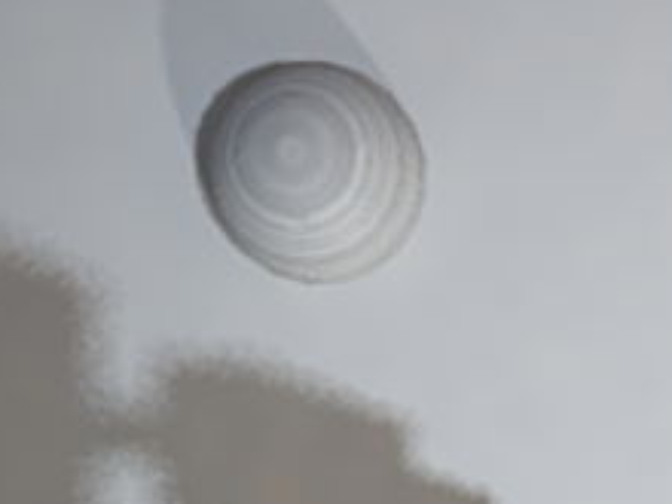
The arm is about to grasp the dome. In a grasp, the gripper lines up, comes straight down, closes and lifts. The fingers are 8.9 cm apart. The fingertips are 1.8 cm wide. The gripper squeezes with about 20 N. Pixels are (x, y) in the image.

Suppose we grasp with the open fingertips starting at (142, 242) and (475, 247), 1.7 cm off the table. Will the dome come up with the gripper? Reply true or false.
false
